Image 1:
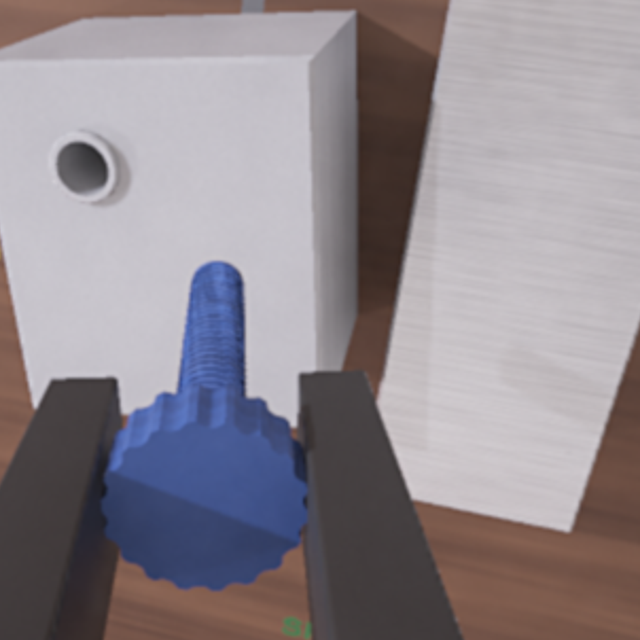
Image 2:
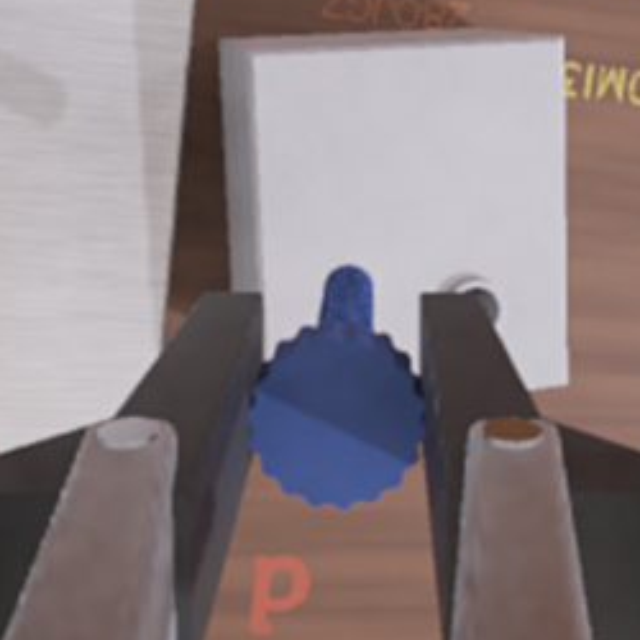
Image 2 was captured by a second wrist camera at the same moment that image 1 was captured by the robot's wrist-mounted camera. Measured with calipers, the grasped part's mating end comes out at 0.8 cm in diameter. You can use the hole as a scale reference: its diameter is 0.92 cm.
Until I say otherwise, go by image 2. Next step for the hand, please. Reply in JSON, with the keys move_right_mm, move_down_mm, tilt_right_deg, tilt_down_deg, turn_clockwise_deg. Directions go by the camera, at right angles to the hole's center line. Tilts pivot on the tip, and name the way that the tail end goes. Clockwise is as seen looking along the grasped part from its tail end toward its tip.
{"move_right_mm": 26.6, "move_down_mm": 10.7, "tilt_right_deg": 14, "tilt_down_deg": -1, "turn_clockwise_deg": 0}
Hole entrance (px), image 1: [82, 169]
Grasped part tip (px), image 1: [217, 284]
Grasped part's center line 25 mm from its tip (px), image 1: [212, 368]
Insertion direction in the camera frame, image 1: [0.22, -0.45, 0.86]
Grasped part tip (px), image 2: [348, 288]
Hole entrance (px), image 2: [475, 312]
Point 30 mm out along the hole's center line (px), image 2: [541, 369]
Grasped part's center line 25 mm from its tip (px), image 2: [344, 341]
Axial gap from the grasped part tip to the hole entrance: 17.0 mm
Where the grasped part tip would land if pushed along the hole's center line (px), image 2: [327, 261]
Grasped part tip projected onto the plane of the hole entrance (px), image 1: [245, 242]
